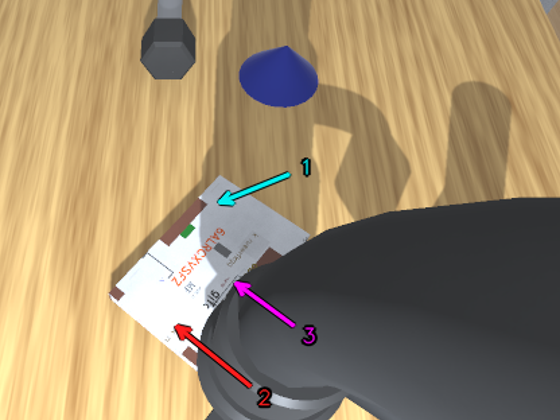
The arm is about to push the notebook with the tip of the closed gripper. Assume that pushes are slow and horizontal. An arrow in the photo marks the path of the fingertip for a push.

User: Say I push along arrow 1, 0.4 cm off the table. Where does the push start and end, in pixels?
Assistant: From (288, 174) to (220, 202)

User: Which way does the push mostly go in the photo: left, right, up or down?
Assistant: left

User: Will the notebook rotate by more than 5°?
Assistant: Yes.
